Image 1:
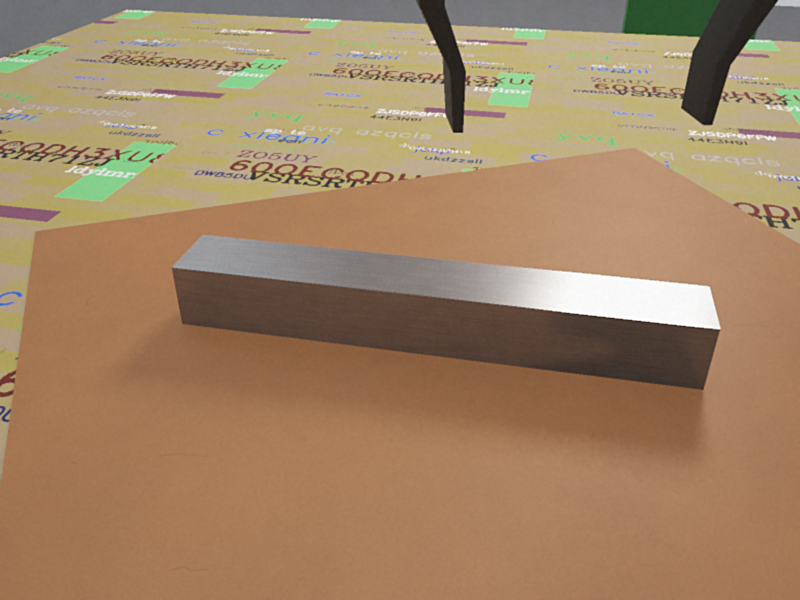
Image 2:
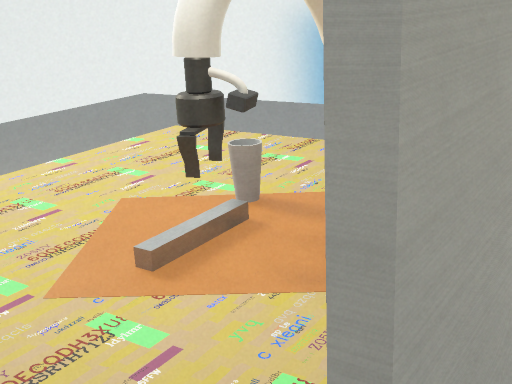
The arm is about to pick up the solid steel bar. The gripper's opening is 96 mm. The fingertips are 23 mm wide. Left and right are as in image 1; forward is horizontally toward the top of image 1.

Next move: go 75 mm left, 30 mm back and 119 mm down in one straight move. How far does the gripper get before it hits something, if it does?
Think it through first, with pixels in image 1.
Path of the gripper's tip: (576, 119) to (392, 395)
Height above the table: 101 mm to -17 mm
After 85 mm, a finger hits the solid steel bar at (579, 299).
Answer: About 85 mm
